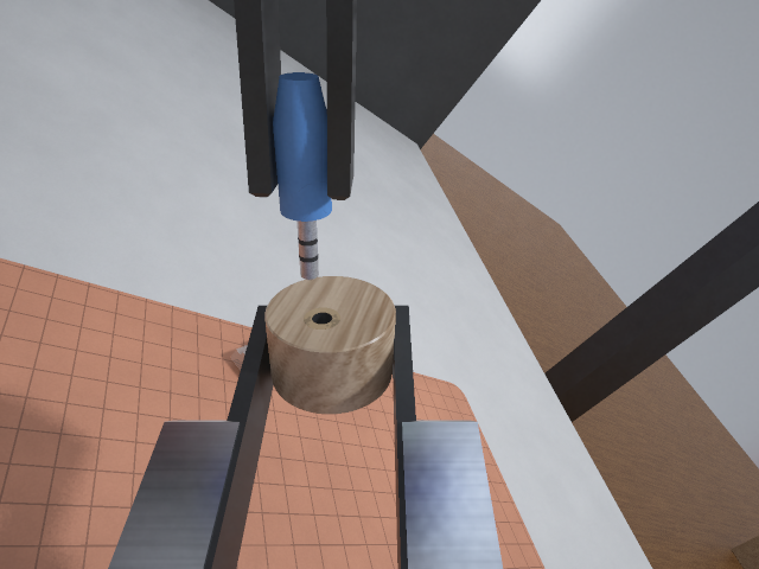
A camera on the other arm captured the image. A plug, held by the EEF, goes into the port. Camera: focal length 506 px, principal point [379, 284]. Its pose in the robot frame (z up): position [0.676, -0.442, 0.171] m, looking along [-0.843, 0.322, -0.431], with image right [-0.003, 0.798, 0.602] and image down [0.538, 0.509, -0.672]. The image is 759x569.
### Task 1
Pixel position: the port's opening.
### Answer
[322, 318]
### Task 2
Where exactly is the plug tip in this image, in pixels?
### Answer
[309, 276]
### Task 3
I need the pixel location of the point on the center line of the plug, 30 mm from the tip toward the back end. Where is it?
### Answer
[301, 117]
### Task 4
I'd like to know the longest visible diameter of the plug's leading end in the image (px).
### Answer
13 px
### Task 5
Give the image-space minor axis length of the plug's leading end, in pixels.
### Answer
7 px
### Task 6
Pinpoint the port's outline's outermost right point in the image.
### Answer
[332, 317]
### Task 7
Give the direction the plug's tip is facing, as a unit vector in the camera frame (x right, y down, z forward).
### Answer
[-0.03, 0.83, 0.55]
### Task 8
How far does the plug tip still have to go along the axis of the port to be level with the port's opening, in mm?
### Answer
11.0 mm
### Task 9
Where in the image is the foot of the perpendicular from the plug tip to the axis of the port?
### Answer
[320, 272]
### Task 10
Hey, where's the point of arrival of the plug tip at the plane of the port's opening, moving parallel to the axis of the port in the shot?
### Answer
[312, 323]
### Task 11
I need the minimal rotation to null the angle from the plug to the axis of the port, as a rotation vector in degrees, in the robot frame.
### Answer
[0, -1, -1]
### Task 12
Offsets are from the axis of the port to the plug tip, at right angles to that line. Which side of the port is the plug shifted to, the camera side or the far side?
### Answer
The camera side, 1.4 mm.
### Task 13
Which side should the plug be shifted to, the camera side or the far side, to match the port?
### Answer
The far side, 1.4 mm.
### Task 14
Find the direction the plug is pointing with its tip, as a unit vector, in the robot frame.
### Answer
[-0.02, 0.58, -0.82]
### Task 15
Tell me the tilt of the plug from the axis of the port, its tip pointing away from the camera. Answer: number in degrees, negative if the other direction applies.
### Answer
1
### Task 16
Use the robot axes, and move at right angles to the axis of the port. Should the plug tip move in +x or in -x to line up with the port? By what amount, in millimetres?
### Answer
-x, 1.7 mm
